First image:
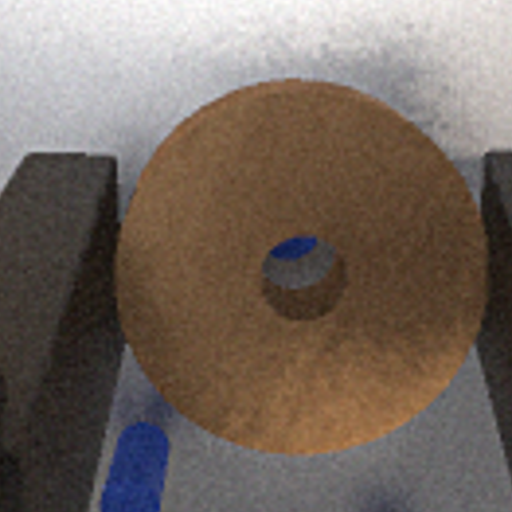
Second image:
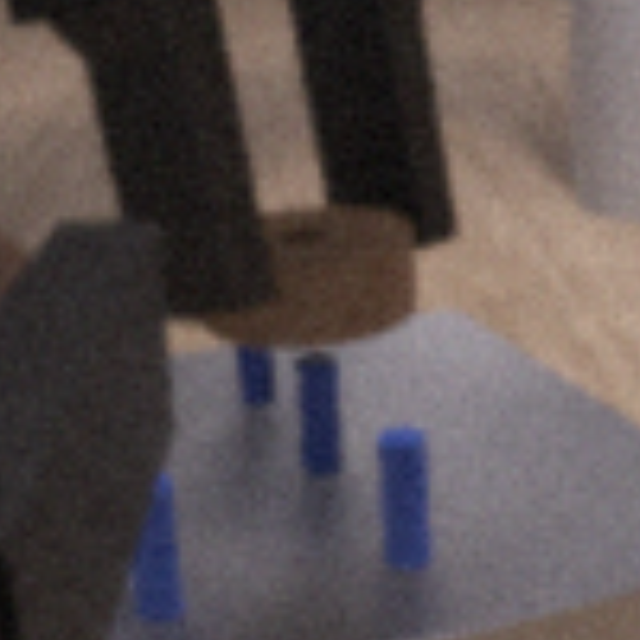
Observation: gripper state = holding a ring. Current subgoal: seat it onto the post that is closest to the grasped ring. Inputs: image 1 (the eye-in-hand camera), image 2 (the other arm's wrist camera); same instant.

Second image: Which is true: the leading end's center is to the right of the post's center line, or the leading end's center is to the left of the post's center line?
Left

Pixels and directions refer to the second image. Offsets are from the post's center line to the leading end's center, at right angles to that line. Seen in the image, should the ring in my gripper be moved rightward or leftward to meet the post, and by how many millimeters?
Rightward, 1 mm
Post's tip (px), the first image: (287, 229)
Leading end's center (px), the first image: (295, 249)
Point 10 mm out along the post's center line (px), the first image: (289, 247)
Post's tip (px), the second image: (316, 359)
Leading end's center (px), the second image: (308, 311)
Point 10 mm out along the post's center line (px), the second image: (312, 305)
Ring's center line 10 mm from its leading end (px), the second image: (304, 257)
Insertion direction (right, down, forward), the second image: [0.05, 0.98, 0.18]
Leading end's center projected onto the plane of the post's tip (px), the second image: (311, 359)
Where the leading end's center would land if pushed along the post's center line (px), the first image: (293, 233)

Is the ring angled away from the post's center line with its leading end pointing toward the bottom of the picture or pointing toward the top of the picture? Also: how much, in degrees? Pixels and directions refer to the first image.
0.1 degrees down
